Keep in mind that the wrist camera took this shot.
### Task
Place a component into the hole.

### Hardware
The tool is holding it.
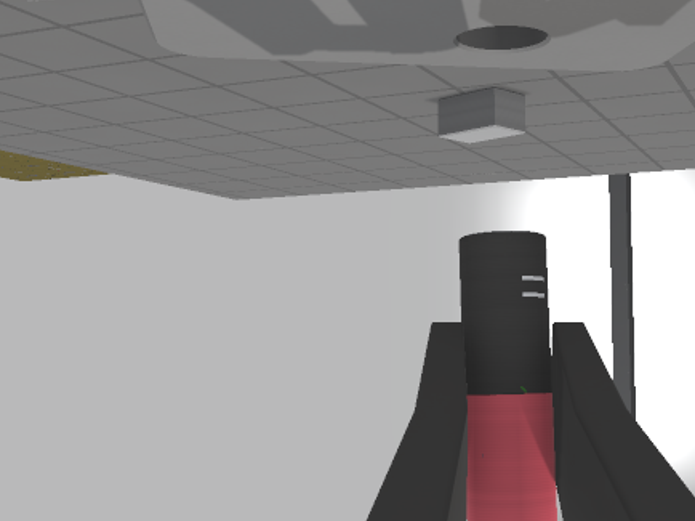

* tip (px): (502, 236)
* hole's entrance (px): (501, 40)
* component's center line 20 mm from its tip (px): (506, 358)
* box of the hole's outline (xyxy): [456, 26, 547, 52]
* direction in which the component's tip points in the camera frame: [-0.03, -0.99, 0.12]
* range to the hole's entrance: 17.3 cm
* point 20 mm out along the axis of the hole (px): (503, 159)
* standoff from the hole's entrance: 32.9 mm
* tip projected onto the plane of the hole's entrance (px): (499, 39)
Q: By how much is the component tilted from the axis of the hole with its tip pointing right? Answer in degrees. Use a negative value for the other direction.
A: -1
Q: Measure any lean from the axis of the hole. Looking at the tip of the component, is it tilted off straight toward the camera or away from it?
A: Away
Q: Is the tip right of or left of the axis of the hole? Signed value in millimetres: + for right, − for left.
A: -0.4
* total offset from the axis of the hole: 0.9 mm
